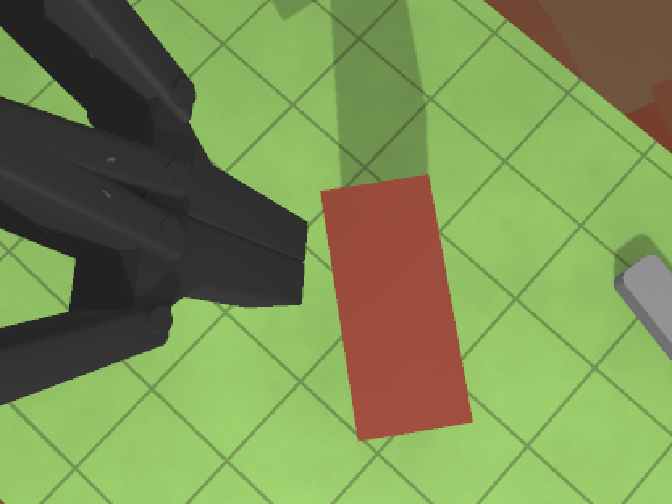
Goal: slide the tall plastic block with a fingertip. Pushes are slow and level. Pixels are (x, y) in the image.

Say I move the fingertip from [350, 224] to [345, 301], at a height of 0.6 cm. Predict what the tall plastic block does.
It slides, and turns counterclockwise by about 15° (seen from above).
